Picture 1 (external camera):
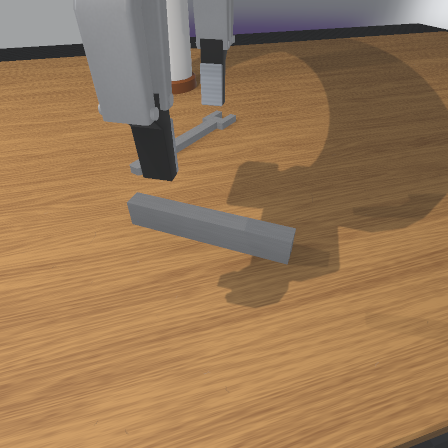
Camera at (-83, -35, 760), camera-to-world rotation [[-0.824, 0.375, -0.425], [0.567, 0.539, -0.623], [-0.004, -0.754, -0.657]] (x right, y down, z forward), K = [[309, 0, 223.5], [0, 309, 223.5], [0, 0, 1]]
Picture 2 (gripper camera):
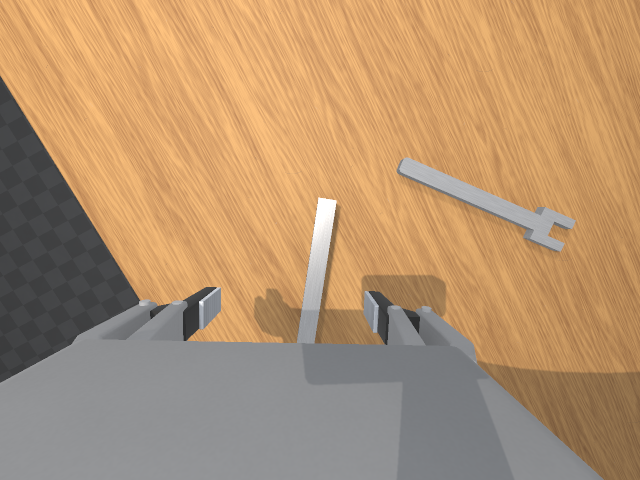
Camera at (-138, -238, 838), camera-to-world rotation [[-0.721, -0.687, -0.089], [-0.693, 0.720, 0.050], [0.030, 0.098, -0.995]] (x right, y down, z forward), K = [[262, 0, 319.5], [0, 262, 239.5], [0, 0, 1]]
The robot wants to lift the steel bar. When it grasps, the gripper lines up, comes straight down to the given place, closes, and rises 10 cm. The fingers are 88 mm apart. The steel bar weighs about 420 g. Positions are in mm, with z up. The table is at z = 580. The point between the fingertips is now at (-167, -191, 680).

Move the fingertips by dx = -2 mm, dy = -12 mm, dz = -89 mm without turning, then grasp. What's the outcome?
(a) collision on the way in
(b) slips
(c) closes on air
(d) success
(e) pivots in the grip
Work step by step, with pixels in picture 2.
Open fingertips: (264, 261) and (356, 263)
Their height above the table: 11 mm
Way in: clear.
The fingers overlap it by 13 mm from their tips.
Width at the pads: 16 mm
Once gripped, the pads press on it head-on.
Weight: about 420 g
Center of mass: (315, 272), 10 mm horizontally from the middle of where it's gripped
The pads can hold that.
Answer: d

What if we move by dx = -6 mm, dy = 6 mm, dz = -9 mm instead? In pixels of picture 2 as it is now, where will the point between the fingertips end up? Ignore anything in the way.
(293, 308)

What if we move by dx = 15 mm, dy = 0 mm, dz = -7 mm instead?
(276, 281)

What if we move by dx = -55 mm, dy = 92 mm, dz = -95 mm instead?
(277, 369)

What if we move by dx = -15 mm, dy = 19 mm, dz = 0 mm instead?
(290, 338)
